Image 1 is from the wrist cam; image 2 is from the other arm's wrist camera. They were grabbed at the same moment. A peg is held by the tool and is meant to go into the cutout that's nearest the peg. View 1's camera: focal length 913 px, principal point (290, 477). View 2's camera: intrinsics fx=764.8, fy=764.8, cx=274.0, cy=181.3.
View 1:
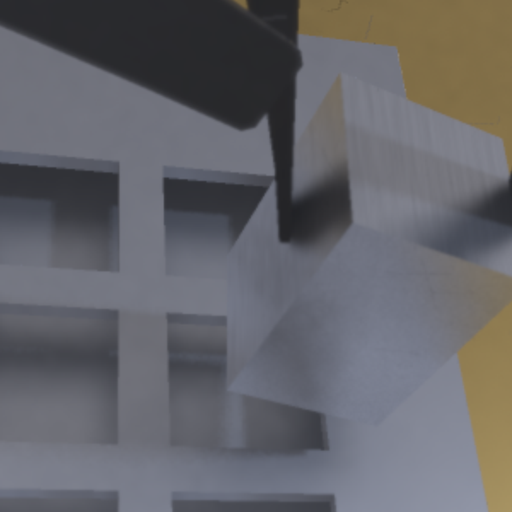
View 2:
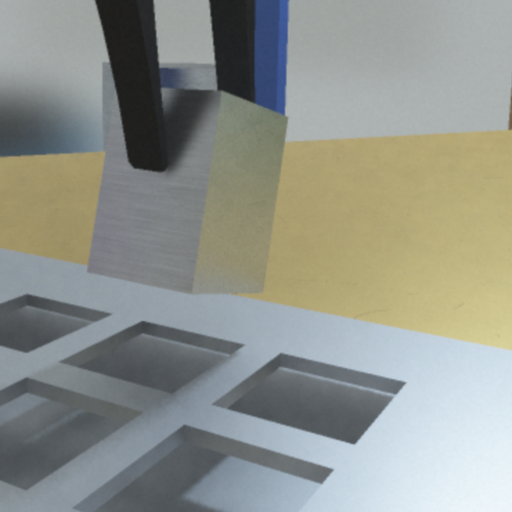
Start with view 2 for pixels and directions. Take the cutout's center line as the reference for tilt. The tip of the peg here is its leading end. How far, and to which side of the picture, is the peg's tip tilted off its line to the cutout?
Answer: 8° to the left
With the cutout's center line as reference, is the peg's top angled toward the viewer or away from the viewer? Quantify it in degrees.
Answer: away, 12°
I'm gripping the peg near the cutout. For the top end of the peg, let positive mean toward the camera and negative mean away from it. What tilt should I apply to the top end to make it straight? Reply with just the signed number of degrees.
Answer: 12
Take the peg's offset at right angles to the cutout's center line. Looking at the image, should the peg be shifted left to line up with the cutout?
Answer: Yes
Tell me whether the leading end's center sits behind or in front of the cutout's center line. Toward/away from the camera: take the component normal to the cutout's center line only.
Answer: behind
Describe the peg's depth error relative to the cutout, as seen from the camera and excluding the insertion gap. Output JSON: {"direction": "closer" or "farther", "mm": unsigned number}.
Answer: {"direction": "farther", "mm": 7.2}
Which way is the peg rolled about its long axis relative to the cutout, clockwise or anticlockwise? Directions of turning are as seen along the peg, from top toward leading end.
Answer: clockwise
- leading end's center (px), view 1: (301, 340)
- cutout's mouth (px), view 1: (246, 380)
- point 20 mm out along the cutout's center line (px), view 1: (261, 328)
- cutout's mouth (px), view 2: (155, 353)
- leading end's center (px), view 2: (177, 282)
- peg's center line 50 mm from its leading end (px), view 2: (204, 106)
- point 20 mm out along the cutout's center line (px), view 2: (155, 282)
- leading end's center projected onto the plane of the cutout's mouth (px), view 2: (177, 342)
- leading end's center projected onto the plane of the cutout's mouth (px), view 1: (285, 384)
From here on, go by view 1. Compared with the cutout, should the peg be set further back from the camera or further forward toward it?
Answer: Further forward
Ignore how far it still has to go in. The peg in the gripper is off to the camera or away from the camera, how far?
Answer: Away from the camera, 2.4 mm.
